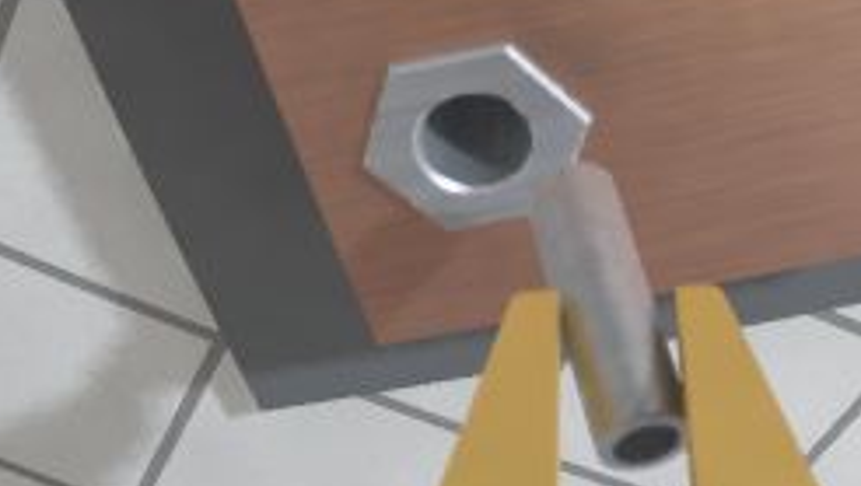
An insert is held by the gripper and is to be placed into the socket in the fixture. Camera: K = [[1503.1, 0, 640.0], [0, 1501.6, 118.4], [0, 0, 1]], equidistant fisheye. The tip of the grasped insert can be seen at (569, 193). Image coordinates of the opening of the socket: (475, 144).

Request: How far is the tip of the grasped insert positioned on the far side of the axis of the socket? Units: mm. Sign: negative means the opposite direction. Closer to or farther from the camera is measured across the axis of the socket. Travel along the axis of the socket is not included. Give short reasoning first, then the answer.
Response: Leading end at (569, 193), socket at (475, 144)
Gap along the axis ≈ 9.2 mm
Pushed straight in, it lands at (567, 124)
Its miss has a component of 21.2 px towards the camera
Scale that way ≈ 10.04 px/mm
Offset = 21.2 / 10.04 = 2.1 mm
Final answer: -2.1
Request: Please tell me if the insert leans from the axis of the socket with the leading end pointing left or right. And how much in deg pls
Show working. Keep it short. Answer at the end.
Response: Leading end at (569, 193)
20 mm back along its center line: (635, 408)
If it were straight, that would be at (575, 378)
The difference has a component of 62.7 px right
At about 14.96 px/mm, that's 62.7 / 14.96 = 4.2 mm
Its tail end leans asin(4.2 / 20) = 12° that way, so its leading end points left
Final answer: left, 12 deg
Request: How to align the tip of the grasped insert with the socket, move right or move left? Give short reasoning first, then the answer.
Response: Leading end at (569, 193), socket at (475, 144)
Gap along the axis ≈ 9.2 mm
Pushed straight in, it lands at (567, 124)
Its miss has a component of 92.2 px right
Scale that way ≈ 12.29 px/mm
Offset = 92.2 / 12.29 = 7.5 mm
Final answer: left
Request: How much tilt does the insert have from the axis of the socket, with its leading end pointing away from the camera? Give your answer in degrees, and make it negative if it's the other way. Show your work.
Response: Leading end at (569, 193)
20 mm back along its center line: (635, 408)
If it were straight, that would be at (575, 378)
The difference has a component of 38.2 px away from the camera
At about 10.54 px/mm, that's 38.2 / 10.54 = 3.6 mm
Its tail end leans asin(3.6 / 20) = 10° that way, so its leading end points towards the camera
Final answer: -10
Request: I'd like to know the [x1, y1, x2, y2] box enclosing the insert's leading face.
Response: [525, 162, 613, 224]
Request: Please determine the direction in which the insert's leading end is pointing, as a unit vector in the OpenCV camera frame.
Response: [-0.25, -0.70, 0.67]
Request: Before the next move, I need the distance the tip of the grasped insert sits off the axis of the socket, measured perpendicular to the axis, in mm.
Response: 7.8 mm
